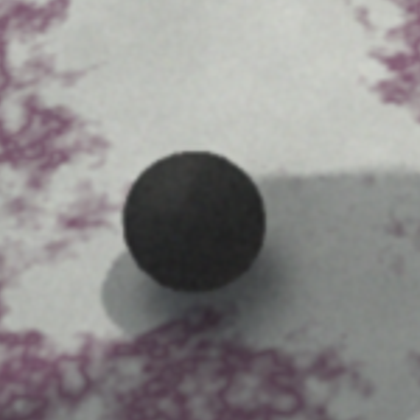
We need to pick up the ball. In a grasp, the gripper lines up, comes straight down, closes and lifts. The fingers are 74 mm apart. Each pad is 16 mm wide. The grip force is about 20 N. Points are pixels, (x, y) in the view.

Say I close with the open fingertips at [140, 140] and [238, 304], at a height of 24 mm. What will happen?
It's held firmly, and lifts cleanly.
